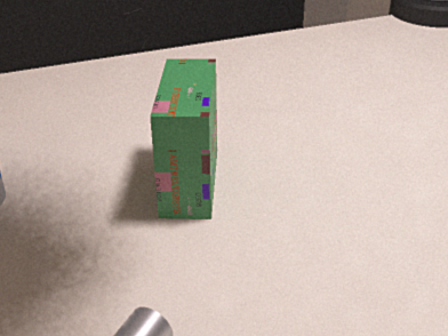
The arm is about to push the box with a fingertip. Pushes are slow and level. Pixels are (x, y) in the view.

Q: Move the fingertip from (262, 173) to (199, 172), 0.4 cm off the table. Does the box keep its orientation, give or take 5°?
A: No
